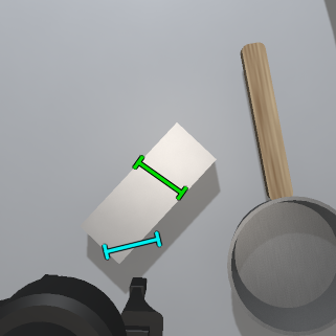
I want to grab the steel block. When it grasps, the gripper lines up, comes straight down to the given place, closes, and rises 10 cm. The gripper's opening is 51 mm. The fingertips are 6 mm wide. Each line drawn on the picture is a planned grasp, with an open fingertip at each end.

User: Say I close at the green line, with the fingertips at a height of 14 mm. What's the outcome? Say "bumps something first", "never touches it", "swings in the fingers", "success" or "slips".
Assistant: bumps something first
